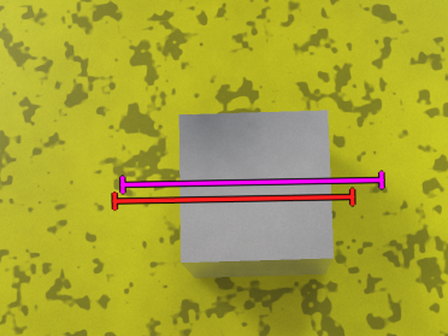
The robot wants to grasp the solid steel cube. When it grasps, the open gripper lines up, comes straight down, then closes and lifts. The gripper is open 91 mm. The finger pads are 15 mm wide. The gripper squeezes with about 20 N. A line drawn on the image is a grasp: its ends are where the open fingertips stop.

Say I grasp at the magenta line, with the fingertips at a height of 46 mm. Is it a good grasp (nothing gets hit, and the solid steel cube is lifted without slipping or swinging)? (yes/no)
yes
